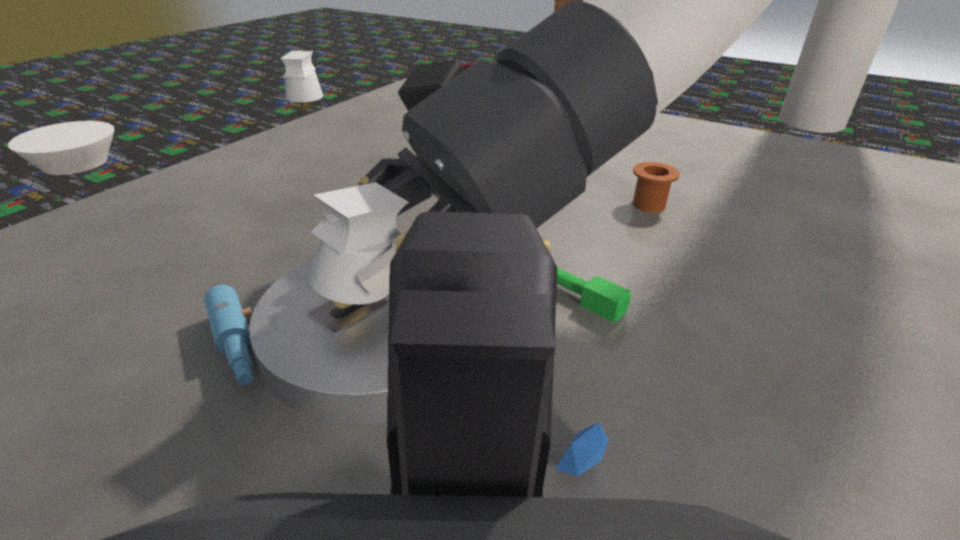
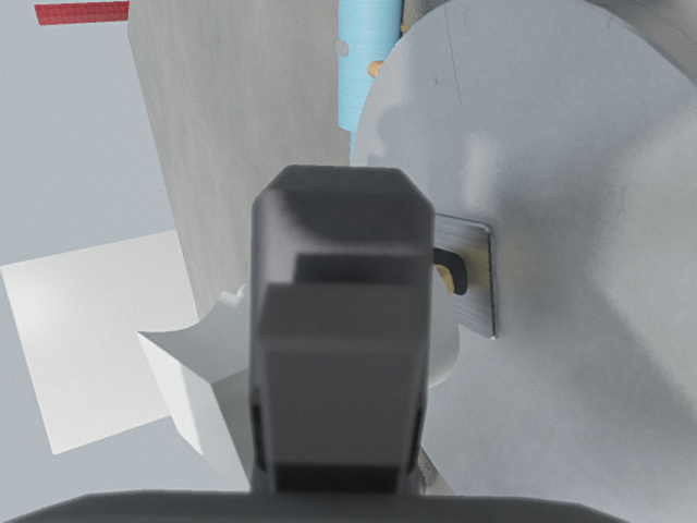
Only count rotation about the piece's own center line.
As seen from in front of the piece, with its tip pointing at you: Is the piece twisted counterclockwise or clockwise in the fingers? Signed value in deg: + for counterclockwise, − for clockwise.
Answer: -23

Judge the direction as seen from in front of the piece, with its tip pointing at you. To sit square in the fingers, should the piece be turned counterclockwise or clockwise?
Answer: Counterclockwise

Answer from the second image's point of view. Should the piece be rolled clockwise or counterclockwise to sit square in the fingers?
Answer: Clockwise

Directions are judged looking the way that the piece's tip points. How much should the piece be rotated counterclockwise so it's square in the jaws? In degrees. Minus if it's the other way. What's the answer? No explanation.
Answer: -23
